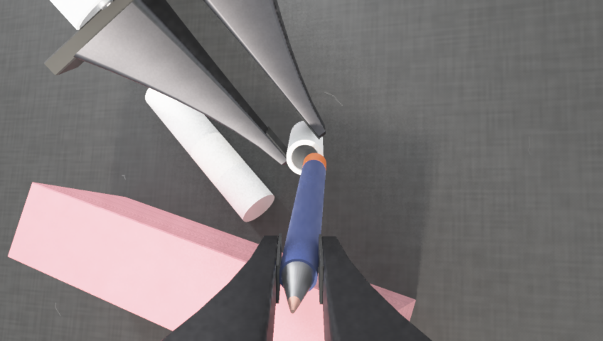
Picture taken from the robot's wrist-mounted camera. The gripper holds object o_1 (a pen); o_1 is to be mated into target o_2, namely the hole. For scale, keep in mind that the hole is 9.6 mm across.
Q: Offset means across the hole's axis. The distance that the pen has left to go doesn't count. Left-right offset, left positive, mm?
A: -3.6 mm
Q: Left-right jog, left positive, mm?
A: 3.6 mm
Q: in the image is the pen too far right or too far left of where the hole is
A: too far right
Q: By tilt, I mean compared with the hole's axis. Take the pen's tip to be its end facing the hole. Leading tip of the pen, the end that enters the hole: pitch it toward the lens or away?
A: Toward the lens
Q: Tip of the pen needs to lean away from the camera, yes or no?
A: No
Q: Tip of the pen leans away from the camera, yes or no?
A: Yes
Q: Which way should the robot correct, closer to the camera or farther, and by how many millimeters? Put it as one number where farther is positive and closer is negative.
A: -1.6 mm
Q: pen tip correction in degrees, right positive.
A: -2
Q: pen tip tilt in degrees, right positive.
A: 2
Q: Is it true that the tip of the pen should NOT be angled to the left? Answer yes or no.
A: no
